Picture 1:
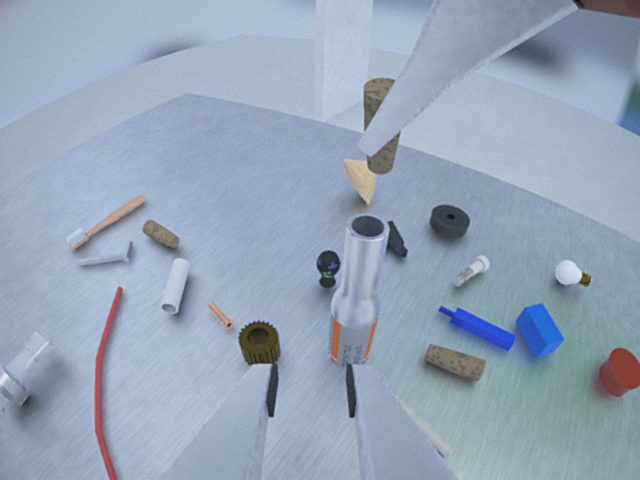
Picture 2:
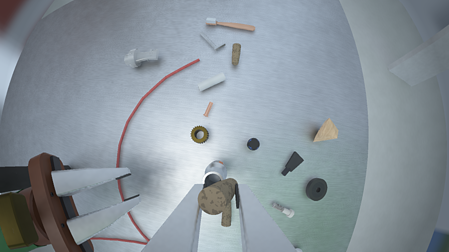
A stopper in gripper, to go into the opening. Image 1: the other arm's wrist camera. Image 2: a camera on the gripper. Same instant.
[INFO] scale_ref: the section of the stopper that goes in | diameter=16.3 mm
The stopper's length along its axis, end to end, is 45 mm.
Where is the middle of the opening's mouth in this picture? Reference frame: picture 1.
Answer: (368, 225)
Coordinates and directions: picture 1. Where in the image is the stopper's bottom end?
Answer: (380, 165)
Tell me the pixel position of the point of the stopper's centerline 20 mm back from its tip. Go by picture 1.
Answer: (382, 134)
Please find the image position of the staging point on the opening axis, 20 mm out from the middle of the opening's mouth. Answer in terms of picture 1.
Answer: (372, 192)
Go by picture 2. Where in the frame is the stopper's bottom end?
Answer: (230, 185)
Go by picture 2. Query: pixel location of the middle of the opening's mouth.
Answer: (212, 181)
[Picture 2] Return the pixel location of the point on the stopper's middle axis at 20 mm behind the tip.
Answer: (223, 191)
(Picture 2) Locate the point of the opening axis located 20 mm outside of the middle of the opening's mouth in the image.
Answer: (211, 185)
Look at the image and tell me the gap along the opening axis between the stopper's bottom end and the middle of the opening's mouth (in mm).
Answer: 26.0 mm
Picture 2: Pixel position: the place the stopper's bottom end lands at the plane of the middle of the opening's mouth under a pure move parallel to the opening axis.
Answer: (229, 180)
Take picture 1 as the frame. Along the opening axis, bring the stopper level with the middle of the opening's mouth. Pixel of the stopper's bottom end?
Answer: (374, 207)
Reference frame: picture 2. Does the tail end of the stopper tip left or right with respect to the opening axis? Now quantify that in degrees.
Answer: left, 17°
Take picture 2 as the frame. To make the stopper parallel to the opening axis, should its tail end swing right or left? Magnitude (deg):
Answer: right, 17°
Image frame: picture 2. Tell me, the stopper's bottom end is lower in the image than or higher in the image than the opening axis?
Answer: higher
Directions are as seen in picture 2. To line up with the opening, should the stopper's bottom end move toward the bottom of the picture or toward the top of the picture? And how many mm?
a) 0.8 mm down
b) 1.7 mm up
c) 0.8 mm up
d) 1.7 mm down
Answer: d
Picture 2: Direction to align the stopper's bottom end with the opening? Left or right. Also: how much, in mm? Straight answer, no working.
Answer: left, 16.3 mm
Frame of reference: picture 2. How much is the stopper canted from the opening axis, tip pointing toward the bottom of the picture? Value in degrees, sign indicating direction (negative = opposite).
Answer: -1
